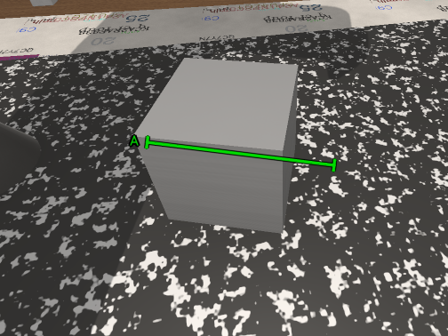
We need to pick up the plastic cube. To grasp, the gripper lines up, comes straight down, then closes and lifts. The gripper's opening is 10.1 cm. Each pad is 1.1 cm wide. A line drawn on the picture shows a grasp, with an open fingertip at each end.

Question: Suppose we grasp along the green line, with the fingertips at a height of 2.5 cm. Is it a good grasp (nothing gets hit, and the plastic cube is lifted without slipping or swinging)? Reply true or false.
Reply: true
